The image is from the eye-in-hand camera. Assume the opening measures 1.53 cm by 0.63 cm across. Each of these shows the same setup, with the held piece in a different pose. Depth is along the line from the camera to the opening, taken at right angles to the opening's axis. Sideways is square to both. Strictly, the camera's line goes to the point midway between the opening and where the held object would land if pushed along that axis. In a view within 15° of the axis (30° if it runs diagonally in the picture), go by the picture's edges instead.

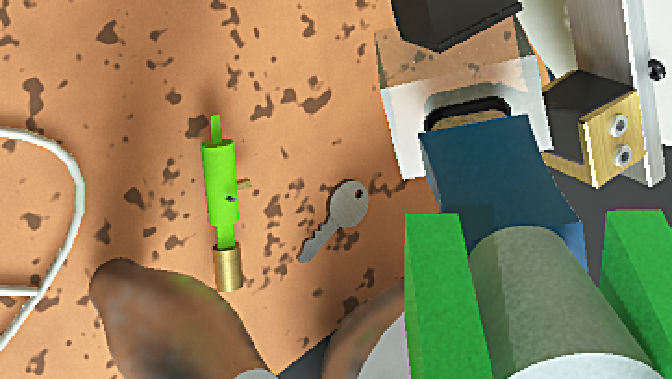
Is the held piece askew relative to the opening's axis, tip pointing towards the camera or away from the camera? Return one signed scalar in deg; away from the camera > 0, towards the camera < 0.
1

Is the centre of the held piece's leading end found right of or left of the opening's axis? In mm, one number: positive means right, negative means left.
0.0

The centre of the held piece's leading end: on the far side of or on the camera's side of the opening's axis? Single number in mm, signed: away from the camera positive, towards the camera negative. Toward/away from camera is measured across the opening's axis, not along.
0.2

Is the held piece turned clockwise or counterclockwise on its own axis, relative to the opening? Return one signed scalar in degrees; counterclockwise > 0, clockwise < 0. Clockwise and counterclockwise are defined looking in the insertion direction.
-3

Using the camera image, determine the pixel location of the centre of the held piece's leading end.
(469, 126)

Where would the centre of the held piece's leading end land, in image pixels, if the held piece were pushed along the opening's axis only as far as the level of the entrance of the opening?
(467, 120)

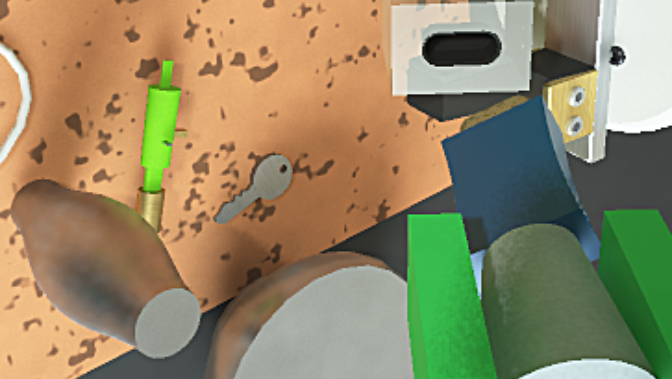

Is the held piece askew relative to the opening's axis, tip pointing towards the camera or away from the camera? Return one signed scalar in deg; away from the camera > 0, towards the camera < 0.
-2

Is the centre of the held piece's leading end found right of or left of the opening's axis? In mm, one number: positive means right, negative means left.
1.0

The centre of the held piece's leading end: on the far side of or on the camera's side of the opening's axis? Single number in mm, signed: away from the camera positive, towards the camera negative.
4.7

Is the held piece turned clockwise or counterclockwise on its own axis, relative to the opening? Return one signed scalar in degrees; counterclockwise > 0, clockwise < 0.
28

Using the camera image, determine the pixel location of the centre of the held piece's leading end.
(496, 118)

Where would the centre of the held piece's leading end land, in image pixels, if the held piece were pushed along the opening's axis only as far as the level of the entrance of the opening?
(474, 65)

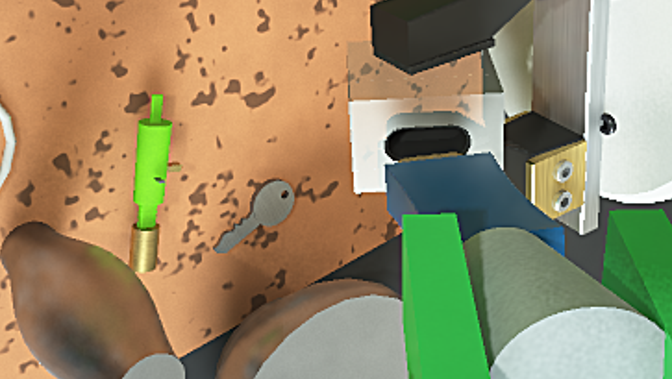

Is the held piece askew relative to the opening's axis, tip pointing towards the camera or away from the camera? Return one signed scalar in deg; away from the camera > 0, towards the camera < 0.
10

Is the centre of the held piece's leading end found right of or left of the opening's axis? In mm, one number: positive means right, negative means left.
-0.4

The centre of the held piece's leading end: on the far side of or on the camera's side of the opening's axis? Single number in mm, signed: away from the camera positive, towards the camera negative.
2.2

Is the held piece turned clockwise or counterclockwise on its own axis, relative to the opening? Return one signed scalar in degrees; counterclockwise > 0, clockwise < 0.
0

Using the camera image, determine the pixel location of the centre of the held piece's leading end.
(430, 168)

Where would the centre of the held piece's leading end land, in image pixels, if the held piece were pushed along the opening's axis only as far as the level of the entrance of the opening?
(427, 154)

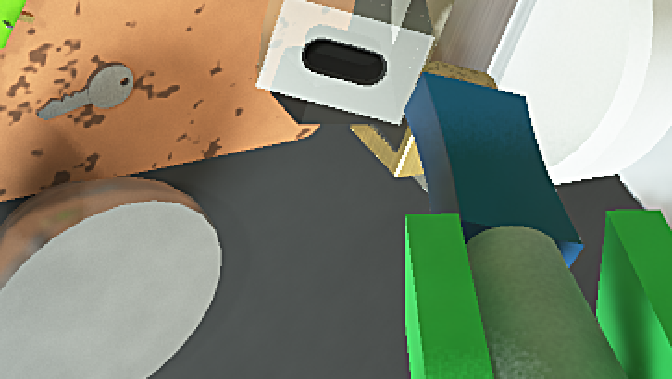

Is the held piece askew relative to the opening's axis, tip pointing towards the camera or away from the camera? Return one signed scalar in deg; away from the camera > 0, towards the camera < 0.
-9

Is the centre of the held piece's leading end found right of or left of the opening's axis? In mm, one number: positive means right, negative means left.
19.9

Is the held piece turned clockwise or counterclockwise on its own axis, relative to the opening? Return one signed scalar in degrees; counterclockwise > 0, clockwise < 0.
-1

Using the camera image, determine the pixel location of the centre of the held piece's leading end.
(456, 78)

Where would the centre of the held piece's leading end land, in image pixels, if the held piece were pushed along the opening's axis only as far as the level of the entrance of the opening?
(450, 55)

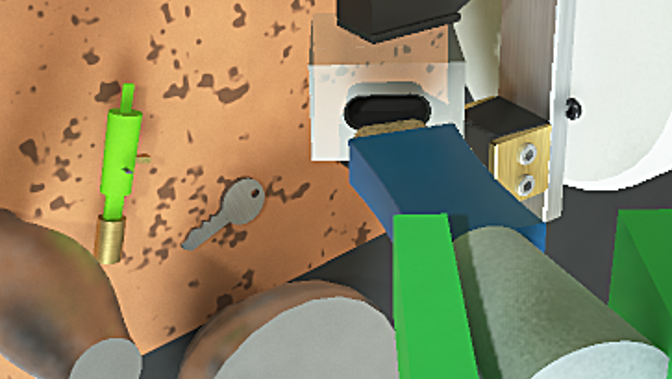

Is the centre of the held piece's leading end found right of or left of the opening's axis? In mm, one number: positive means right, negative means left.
-0.2

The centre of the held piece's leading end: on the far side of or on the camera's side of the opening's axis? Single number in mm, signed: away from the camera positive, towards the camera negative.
1.8

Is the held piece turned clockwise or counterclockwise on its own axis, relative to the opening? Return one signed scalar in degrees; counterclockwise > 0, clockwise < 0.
0

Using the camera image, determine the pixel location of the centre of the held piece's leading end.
(388, 135)

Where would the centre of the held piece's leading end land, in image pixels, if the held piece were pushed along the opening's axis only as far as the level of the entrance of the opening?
(387, 121)
